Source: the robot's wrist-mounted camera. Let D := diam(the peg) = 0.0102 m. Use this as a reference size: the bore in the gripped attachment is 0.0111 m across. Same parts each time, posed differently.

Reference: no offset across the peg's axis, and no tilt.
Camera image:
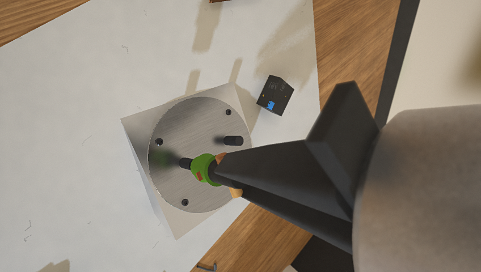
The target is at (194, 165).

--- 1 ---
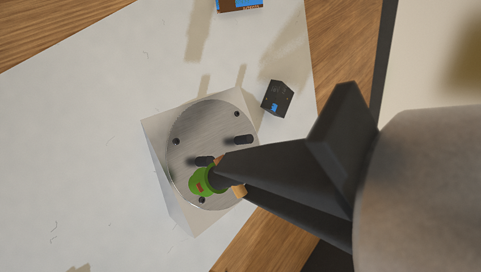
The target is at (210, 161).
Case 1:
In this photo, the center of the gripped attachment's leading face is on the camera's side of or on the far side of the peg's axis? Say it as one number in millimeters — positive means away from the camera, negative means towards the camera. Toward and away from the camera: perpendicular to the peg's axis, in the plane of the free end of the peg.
-17.5
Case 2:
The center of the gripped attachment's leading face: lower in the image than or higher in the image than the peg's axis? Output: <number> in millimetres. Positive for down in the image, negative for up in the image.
19.9
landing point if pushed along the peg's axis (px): (191, 183)
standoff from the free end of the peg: 11.1 mm

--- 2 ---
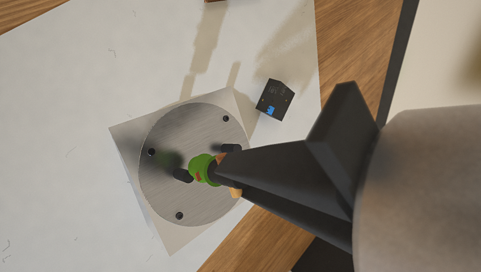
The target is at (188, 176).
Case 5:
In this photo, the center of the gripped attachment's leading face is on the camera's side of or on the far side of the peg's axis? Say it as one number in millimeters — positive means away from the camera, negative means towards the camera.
4.2
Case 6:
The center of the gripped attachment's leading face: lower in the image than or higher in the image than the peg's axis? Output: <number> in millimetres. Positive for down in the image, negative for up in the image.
-9.6
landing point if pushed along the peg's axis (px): (196, 166)
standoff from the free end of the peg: 0.6 mm

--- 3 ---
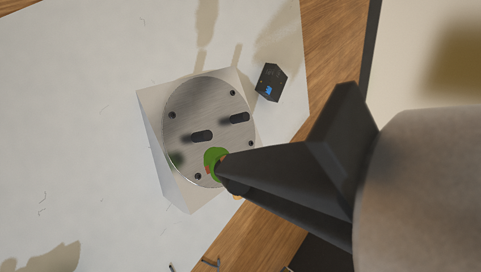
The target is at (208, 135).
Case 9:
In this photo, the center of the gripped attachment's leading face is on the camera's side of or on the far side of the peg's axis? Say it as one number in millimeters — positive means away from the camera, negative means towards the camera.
-3.7
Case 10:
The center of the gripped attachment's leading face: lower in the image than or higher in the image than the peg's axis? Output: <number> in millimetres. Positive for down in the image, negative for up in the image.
18.8
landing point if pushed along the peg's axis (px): (206, 156)
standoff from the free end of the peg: 9.6 mm

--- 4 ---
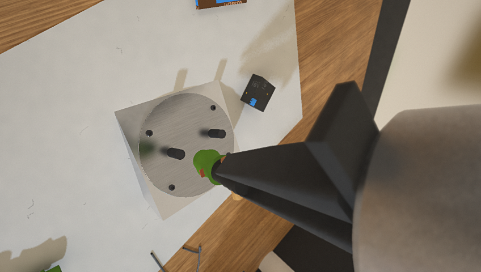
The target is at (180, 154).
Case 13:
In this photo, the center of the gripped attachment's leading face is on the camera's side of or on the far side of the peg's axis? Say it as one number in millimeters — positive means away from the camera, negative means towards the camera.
-0.4
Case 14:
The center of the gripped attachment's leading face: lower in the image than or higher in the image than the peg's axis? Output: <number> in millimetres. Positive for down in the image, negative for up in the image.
-0.2
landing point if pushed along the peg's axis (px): (180, 154)
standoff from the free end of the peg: 43.2 mm
